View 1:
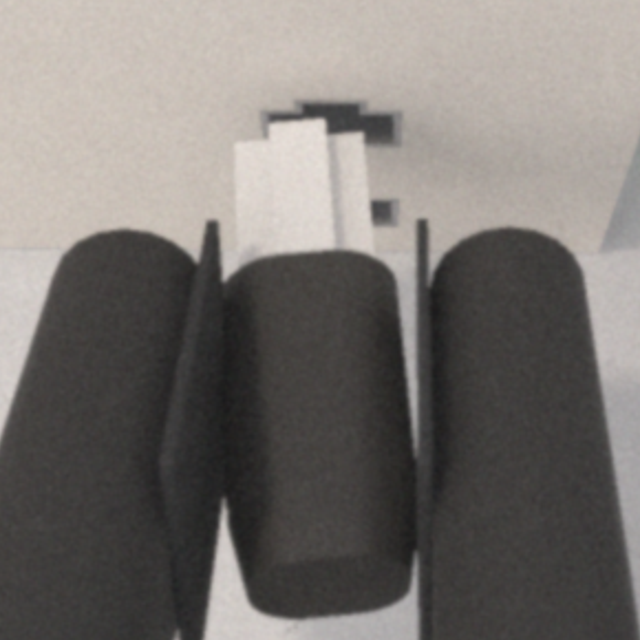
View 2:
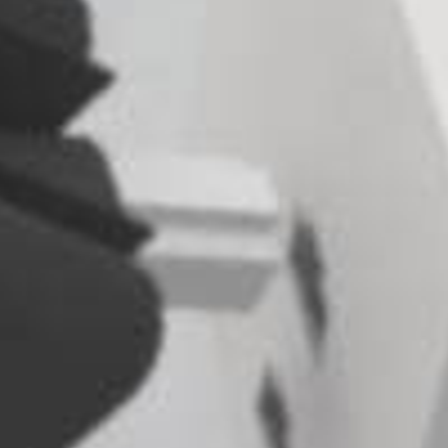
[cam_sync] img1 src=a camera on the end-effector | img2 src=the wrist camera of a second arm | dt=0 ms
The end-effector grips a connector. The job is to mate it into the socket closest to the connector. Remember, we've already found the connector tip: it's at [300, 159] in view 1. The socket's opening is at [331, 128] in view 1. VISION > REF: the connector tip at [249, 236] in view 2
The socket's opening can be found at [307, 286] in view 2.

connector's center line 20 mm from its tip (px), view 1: [312, 337]
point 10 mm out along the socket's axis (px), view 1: [329, 226]
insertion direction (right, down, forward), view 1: [0.00, -0.92, 0.39]
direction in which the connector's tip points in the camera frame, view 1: [-0.10, -0.76, 0.65]
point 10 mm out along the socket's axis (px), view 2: [193, 296]
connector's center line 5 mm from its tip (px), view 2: [197, 232]
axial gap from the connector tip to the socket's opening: 5 mm
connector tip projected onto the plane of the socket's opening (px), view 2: [308, 231]
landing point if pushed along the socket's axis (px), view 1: [302, 109]
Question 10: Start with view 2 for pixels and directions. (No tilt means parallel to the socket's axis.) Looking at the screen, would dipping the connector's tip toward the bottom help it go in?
No
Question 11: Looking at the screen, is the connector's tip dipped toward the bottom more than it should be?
Yes
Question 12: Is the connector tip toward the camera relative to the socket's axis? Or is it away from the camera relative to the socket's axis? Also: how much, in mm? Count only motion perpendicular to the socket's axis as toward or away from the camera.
2 mm toward
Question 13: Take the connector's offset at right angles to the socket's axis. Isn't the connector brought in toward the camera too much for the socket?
Yes
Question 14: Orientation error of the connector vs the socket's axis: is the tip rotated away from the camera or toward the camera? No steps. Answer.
away
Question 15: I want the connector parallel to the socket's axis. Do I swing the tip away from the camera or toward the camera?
toward
